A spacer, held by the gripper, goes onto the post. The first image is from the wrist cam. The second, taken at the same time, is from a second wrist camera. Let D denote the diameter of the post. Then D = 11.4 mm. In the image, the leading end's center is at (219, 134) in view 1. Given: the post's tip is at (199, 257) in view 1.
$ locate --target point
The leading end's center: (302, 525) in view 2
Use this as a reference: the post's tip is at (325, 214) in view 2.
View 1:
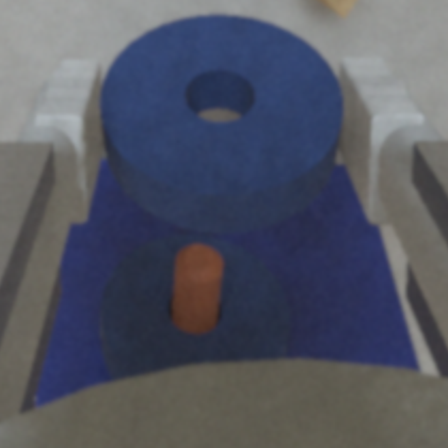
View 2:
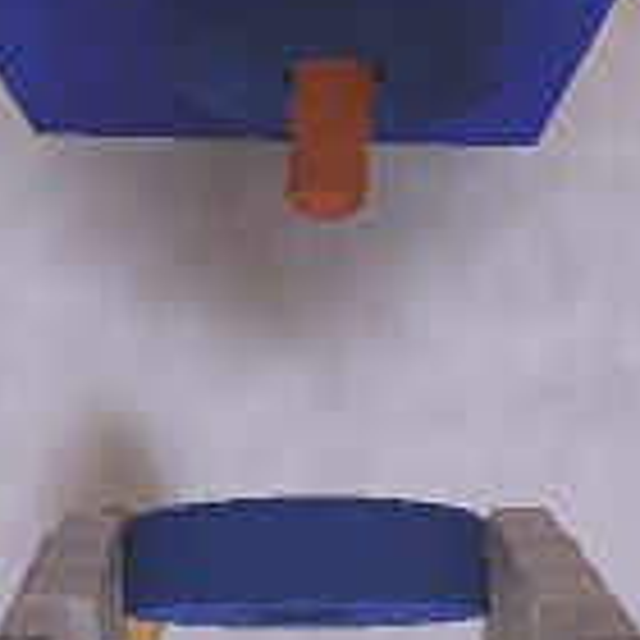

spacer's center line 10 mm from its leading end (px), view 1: (219, 102)
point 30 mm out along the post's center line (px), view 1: (208, 169)
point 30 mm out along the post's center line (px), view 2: (314, 423)
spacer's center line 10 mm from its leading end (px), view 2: (303, 599)
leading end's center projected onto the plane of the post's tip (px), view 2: (318, 206)
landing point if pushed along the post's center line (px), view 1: (205, 271)
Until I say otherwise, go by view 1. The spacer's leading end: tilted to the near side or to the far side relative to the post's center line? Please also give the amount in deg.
far side, 7.2°
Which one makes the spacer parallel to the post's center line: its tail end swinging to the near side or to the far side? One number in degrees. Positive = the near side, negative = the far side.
-7.2
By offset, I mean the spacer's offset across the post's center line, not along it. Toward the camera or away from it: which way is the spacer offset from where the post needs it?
Toward
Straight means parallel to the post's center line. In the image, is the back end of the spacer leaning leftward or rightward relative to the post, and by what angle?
Leftward, 3.2°
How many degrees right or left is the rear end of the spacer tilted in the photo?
3.2° left.
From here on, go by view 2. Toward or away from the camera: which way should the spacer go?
Away from the camera
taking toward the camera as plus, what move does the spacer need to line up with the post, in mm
-4.0 mm
